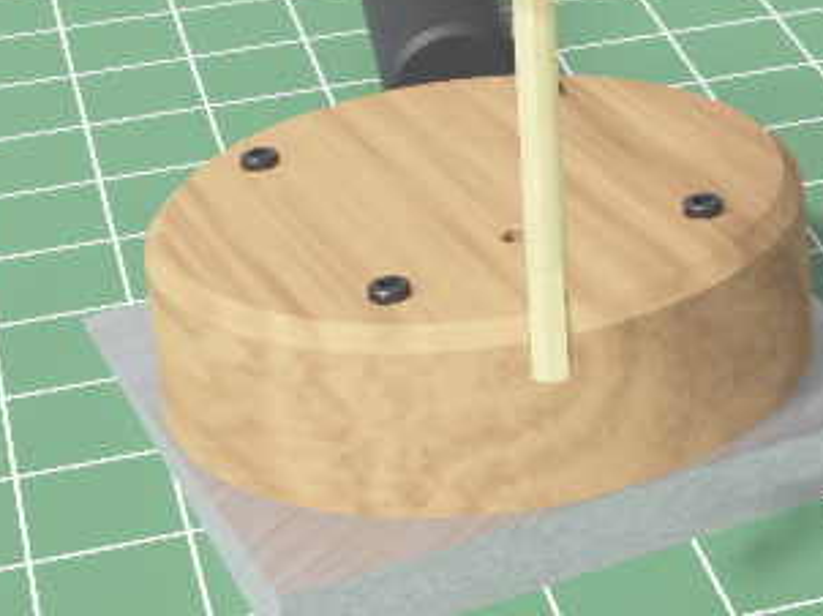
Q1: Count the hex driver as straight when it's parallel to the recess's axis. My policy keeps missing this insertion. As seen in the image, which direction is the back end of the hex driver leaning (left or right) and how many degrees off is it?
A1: Right, 2 degrees
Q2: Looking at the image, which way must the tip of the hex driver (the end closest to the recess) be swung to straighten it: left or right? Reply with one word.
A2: right
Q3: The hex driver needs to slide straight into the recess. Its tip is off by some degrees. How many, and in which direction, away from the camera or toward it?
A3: 7 degrees, toward the camera.
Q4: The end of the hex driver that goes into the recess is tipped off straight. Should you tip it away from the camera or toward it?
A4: away
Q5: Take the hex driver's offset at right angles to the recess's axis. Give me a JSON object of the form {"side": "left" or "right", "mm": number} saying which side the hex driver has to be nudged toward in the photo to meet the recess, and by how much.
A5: {"side": "left", "mm": 1.8}
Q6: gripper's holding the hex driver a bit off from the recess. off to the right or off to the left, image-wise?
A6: to the right
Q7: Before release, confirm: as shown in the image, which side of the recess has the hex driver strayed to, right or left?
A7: Right
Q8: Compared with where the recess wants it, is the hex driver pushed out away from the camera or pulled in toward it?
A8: Pulled in
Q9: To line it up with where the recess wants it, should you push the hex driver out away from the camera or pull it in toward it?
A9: Push out
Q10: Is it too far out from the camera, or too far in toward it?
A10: Too far in toward the camera, 35.2 mm.
